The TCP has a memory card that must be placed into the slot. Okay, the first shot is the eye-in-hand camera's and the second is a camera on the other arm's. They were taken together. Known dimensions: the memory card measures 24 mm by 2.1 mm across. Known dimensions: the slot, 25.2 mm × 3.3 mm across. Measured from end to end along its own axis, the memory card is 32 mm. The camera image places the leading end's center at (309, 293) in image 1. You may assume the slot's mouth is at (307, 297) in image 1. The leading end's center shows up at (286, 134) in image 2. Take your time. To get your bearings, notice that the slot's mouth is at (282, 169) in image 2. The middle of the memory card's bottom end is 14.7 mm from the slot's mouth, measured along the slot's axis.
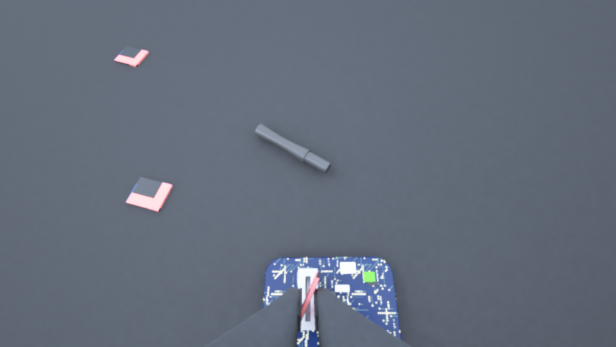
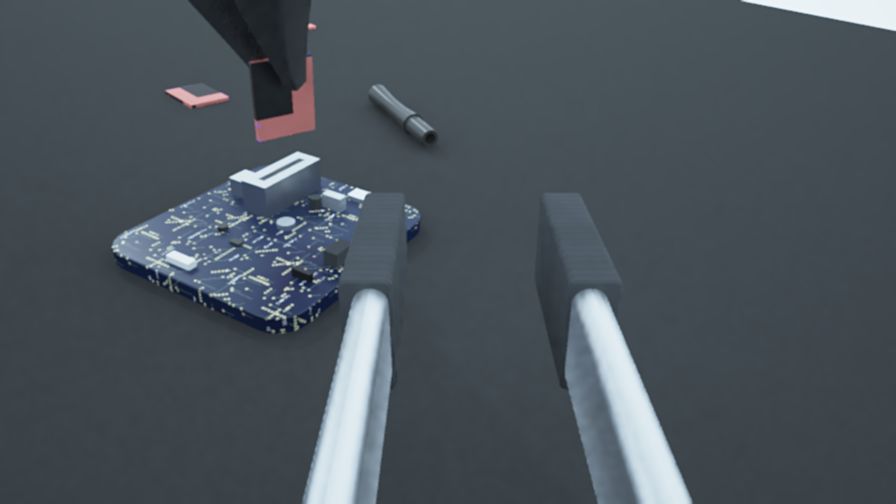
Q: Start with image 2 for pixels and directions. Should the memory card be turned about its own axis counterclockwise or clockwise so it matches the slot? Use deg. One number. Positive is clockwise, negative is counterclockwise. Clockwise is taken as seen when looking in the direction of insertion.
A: -26
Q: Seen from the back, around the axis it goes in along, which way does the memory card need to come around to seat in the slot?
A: Counterclockwise
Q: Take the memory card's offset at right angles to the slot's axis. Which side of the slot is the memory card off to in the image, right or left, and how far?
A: Right, 2.8 mm
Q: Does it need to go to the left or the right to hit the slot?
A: left
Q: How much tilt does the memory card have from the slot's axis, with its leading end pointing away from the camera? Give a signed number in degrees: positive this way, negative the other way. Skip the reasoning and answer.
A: 6
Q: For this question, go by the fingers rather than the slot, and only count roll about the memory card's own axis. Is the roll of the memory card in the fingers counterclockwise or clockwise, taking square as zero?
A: Clockwise
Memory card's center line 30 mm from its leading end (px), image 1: (309, 296)
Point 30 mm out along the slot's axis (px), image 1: (303, 297)
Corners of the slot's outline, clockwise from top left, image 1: (305, 276), (310, 275), (310, 321), (304, 321)
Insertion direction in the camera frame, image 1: [0.07, 0.44, 0.90]
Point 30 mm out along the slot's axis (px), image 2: (276, 98)
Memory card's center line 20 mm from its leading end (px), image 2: (283, 87)
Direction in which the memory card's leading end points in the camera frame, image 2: [-0.09, 0.78, 0.62]
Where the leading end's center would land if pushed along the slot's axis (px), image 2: (289, 168)
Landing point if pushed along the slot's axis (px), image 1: (310, 294)
